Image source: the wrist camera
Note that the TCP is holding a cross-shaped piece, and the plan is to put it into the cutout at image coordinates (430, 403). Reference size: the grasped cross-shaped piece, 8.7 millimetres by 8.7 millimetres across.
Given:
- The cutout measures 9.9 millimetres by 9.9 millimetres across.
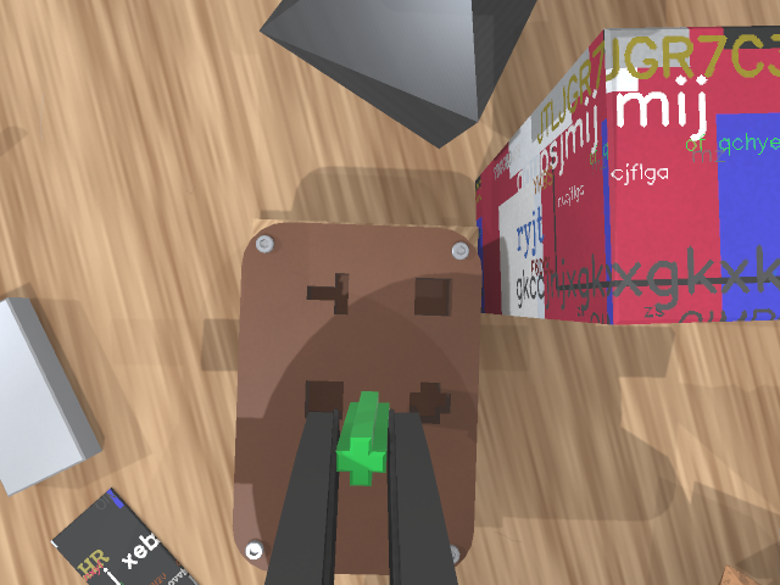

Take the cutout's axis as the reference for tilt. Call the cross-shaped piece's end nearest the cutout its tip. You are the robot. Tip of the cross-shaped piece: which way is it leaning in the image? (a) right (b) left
a

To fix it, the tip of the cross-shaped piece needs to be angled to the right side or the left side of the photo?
It needs to be angled to the left side.

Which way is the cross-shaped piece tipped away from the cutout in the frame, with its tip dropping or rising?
rising

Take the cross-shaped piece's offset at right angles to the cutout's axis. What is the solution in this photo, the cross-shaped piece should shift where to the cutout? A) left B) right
B
